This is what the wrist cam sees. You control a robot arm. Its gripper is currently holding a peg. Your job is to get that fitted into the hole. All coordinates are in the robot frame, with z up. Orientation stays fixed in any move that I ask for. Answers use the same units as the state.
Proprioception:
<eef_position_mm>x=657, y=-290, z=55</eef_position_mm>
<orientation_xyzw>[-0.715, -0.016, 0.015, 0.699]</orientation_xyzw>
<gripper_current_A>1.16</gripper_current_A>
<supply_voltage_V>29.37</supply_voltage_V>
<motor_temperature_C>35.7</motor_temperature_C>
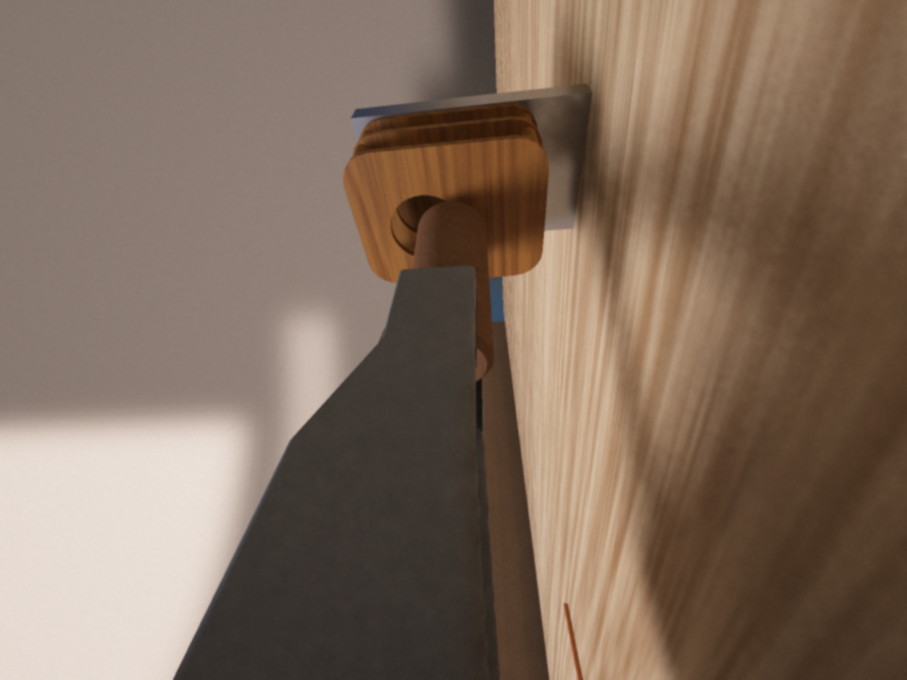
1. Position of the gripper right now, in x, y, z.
x=657, y=-290, z=55
